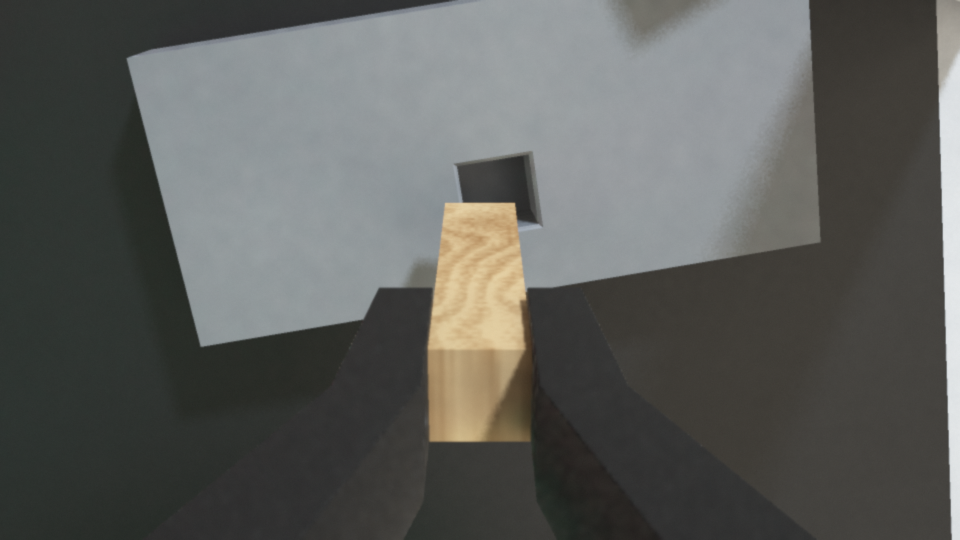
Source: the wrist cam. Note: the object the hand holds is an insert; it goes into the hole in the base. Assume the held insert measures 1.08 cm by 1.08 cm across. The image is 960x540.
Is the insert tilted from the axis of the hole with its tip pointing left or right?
Right

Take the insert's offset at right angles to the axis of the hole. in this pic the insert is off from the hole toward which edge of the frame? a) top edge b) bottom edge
b

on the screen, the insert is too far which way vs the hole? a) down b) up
a

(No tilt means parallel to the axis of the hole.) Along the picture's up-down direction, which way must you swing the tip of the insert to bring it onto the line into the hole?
Downward

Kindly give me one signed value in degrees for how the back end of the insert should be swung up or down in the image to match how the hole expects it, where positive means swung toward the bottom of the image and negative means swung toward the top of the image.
-3°

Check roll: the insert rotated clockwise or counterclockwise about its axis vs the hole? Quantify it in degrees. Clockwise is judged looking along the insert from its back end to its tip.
Clockwise, 9°

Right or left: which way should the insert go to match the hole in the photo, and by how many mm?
Right, 3.7 mm

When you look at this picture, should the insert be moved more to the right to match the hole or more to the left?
right

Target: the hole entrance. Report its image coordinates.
(498, 196)

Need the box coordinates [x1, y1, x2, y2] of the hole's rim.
[457, 154, 539, 236]

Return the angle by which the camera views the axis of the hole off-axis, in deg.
14°

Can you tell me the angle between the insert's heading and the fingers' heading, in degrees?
0°

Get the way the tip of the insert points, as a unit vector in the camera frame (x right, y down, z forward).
[0.00, -0.34, 0.94]

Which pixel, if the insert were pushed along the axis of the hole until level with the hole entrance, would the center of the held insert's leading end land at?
(475, 221)

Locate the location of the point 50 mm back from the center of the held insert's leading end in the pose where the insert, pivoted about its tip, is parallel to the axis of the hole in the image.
(513, 356)
